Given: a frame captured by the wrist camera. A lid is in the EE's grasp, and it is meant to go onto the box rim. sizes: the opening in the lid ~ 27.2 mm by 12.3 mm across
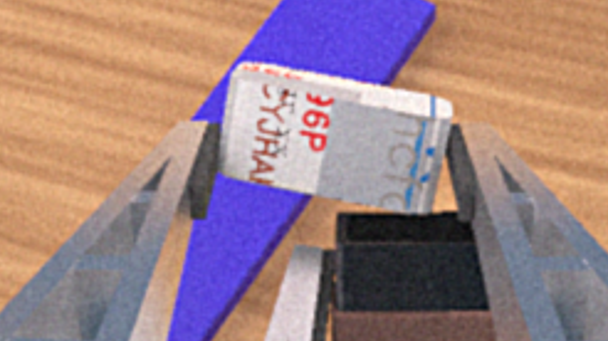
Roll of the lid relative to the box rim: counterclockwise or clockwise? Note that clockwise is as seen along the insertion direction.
Clockwise
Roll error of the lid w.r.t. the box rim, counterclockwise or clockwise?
Clockwise
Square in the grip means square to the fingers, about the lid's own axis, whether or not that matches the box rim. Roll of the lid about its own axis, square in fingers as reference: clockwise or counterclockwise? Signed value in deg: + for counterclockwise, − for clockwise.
-5
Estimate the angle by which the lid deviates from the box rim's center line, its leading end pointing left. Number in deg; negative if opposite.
10
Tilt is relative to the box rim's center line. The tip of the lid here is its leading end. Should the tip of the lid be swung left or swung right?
It should be swung right.
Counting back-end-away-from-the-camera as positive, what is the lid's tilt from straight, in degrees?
9 degrees
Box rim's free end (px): x=426, y=227
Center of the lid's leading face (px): x=326, y=182
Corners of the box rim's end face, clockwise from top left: x=335, y=210, x=511, y=209, x=522, y=243, x=335, y=244
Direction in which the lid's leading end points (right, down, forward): [-0.18, 0.97, 0.14]
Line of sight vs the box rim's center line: 64 degrees
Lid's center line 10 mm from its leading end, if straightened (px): x=326, y=115
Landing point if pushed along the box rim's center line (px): x=326, y=226
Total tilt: 13 degrees
